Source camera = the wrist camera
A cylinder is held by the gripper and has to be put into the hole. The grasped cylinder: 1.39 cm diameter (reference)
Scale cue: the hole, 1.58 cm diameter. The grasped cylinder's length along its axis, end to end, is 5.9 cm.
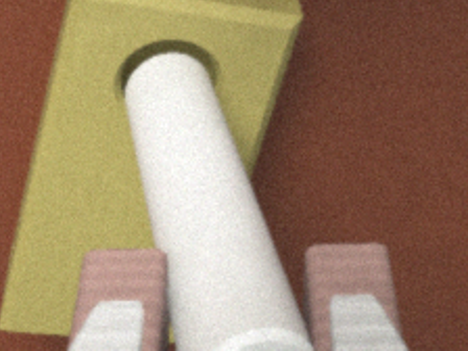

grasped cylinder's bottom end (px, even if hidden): [167, 89]
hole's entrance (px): [169, 85]
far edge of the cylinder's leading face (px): [169, 122]
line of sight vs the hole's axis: 37°
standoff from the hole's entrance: 0.22 cm
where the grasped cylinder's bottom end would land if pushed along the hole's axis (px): [167, 81]
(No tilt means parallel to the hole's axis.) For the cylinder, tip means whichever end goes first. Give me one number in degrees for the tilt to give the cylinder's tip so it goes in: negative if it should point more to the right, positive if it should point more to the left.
-8°
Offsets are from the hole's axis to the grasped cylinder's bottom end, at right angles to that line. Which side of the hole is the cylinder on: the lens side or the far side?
the lens side
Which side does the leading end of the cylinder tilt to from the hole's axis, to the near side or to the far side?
far side
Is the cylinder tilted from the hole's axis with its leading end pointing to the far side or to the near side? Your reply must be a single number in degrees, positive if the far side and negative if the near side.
+6
